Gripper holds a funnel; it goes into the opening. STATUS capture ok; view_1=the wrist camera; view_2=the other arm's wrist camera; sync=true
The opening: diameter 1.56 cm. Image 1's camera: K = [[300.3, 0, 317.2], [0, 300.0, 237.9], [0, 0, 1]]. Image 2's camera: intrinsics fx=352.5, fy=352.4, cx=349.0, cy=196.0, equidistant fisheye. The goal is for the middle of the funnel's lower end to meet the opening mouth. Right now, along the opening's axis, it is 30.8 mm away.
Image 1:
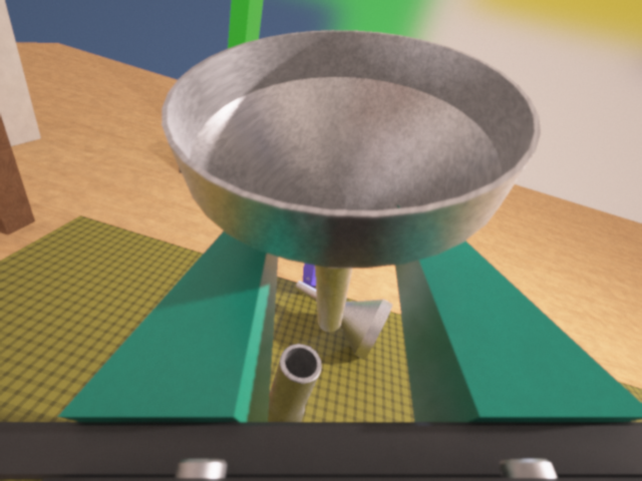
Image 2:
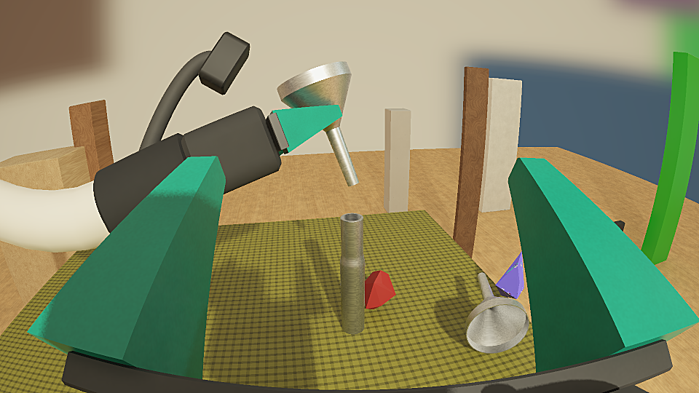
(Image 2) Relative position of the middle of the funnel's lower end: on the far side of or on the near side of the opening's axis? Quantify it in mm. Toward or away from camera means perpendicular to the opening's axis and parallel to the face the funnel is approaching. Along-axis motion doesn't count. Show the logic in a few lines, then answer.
Image 2: tip at [353, 184], opening at [351, 217]
Image 1: tip at [329, 320], opening at [301, 362]
Let g be the gap along the axis, d the offset away from image 2's camera, and s the offset to the right in image 2
s ≈ 1.7 mm
In image 2 it looks 26.5 mm out along the axis: 0.92 g + 0.39 d = 26.5
In image 1 it looks 4.8 mm across the axis (right is positive): -1.0 d + 0.06 s = 4.8
Solving: g = 30.8 mm, d = -4.7 mm
Answer: near side, 4.7 mm
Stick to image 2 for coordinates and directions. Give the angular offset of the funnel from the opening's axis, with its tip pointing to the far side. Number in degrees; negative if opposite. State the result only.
-8
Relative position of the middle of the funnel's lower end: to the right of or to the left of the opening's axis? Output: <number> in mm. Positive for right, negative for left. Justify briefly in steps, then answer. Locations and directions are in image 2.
Tip at [353, 184], opening at [351, 217]
Gap along the axis ≈ 30.8 mm
Pushed straight in, it lands at [353, 219]
Its miss has a component of 2.0 px right
Scale that way ≈ 1.19 px/mm
Offset = 2.0 / 1.19 = 1.7 mm
Answer: 1.7
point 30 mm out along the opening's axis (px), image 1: [317, 319]
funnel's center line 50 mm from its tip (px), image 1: [335, 244]
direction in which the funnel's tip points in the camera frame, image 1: [0.00, 0.63, 0.77]
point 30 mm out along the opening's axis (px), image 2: [351, 183]
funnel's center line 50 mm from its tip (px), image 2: [331, 125]
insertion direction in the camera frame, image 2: [0.01, 0.94, 0.34]
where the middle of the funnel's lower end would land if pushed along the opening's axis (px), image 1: [311, 363]
